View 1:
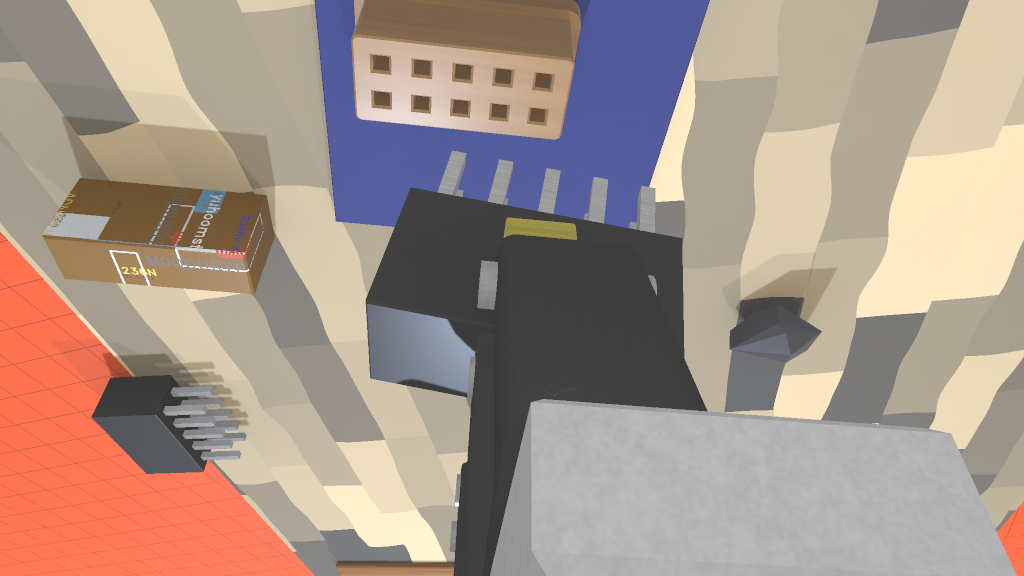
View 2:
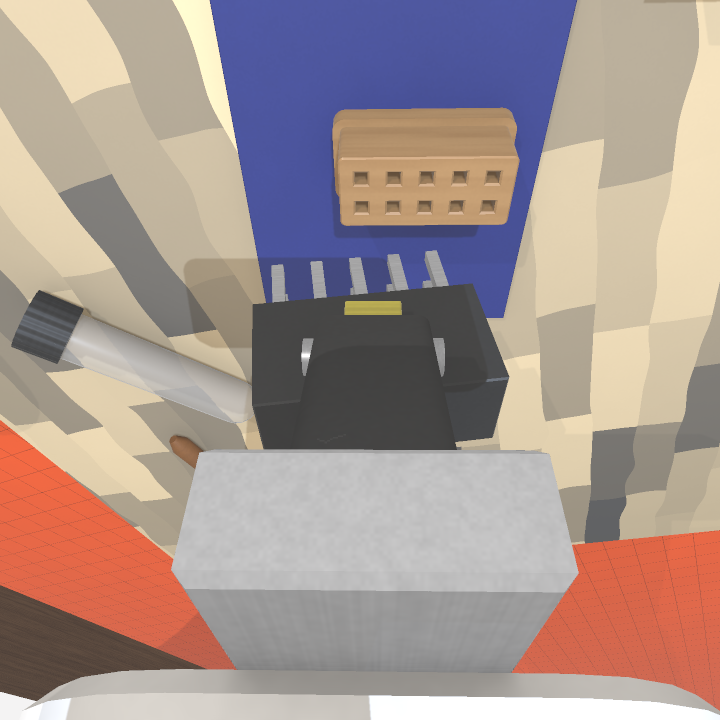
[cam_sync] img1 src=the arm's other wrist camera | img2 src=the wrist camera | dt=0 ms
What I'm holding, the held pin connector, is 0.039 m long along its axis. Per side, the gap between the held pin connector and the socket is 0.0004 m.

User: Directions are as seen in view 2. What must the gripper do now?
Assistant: Swing the held pin connector's rear end 8 degrees left, pivoting on its leading end. Move the held pin connector 1.70 cm right. Then slide it straight in.
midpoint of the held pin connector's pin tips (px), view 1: (549, 193)
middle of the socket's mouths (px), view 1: (461, 91)
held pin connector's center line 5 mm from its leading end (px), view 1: (545, 212)
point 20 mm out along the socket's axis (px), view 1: (454, 151)
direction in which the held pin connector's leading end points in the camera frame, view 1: [0.15, -0.72, 0.68]
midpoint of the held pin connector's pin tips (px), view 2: (355, 277)
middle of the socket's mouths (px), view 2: (426, 193)
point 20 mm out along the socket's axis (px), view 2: (431, 242)
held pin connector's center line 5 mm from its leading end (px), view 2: (358, 292)
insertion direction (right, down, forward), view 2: [0.01, -0.74, 0.67]
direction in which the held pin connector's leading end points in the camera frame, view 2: [-0.12, -0.74, 0.67]
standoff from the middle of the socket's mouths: 3.07 cm
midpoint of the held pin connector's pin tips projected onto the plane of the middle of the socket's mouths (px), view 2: (357, 198)
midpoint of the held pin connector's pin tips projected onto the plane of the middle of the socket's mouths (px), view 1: (546, 94)
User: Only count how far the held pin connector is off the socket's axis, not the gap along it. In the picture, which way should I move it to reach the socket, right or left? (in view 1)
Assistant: left
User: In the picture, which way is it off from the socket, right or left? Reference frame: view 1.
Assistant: right
